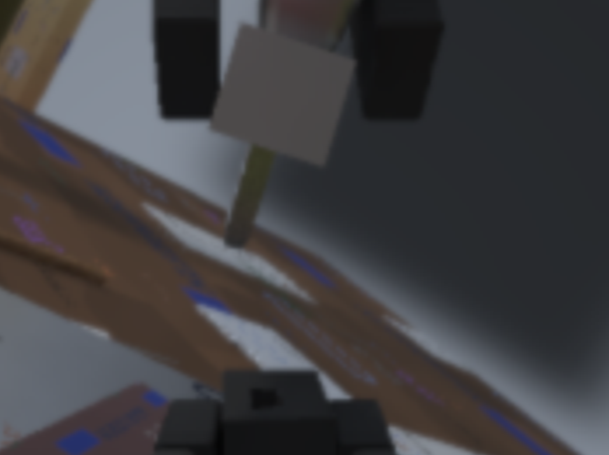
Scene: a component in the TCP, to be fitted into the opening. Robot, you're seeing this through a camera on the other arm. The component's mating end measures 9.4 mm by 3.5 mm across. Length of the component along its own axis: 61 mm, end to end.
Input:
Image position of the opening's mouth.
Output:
[265, 397]
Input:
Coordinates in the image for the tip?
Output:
[232, 245]
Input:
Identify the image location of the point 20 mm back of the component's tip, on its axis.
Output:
[275, 104]
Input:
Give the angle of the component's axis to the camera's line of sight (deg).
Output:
83
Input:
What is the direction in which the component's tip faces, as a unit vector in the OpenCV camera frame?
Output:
[-0.30, 0.93, 0.21]
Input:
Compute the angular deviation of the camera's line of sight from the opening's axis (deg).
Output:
72
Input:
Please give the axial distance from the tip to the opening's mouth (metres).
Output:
0.0214
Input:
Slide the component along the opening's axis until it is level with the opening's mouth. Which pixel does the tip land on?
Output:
[234, 391]
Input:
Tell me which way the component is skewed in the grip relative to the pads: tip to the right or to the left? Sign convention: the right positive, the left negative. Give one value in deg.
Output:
-17
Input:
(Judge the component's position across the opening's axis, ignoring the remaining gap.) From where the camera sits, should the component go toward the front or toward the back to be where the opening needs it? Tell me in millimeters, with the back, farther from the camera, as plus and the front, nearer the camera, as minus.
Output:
-3.0 mm
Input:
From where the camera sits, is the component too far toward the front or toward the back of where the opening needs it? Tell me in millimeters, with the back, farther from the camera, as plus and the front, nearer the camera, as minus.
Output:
+3.0 mm
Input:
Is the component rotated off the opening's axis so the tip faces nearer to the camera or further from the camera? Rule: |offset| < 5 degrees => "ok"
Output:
ok
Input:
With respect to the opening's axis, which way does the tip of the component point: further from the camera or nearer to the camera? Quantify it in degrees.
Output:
1 degree nearer
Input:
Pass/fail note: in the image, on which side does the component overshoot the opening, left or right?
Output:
Left
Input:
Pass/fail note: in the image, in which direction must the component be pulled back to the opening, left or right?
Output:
Right
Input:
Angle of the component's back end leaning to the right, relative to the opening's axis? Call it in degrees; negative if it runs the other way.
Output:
17
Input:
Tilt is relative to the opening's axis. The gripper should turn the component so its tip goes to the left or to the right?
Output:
So the tip goes to the right.
